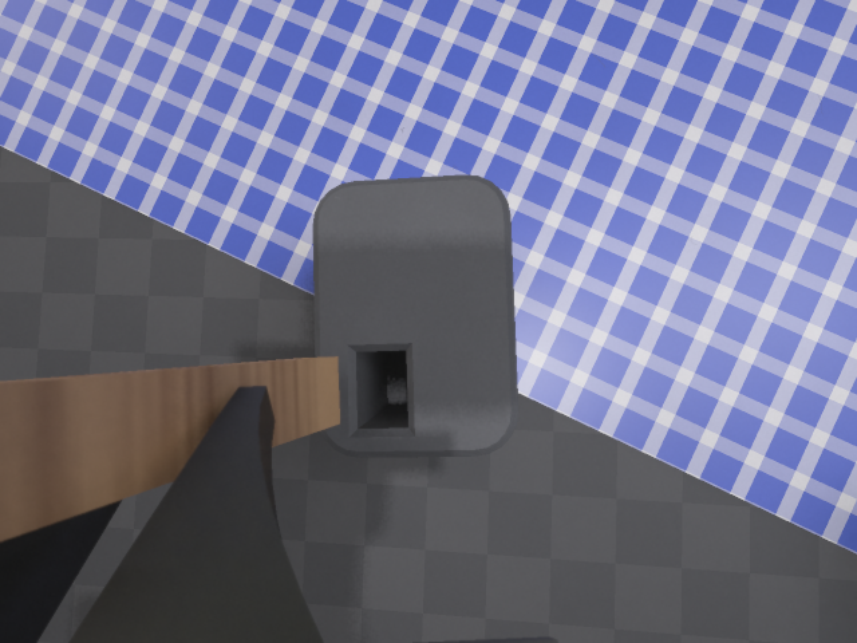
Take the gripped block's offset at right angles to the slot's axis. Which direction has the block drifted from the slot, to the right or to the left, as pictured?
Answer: It has drifted to the left.
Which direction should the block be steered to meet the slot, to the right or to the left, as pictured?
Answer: It should be steered to the right.
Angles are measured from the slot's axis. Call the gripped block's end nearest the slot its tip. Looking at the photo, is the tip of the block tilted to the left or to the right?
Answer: To the right.
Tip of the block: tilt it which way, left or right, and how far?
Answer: 14° to the left
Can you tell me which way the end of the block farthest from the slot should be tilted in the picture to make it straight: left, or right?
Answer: Right
